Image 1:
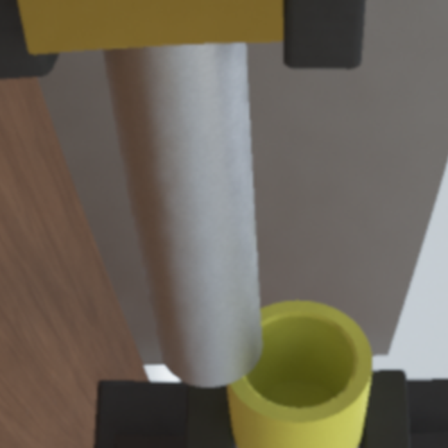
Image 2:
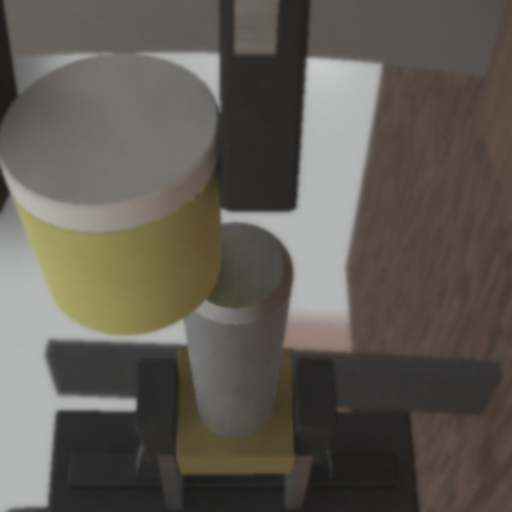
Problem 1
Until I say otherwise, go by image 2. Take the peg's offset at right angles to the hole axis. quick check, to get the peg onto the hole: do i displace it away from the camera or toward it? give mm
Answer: away from the camera, 2.0 mm
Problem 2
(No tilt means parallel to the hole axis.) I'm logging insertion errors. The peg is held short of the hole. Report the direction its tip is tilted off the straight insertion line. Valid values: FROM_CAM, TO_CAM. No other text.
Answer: TO_CAM
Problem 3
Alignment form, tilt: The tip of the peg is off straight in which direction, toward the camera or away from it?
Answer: The tip is off straight by 5° toward the camera.
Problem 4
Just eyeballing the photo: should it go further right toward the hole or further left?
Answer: It should go further left.
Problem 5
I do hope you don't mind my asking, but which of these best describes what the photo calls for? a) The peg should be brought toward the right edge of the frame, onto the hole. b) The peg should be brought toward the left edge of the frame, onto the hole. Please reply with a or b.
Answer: b
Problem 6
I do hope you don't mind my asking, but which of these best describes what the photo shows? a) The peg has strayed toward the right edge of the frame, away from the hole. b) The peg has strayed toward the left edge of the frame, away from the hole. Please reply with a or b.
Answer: a
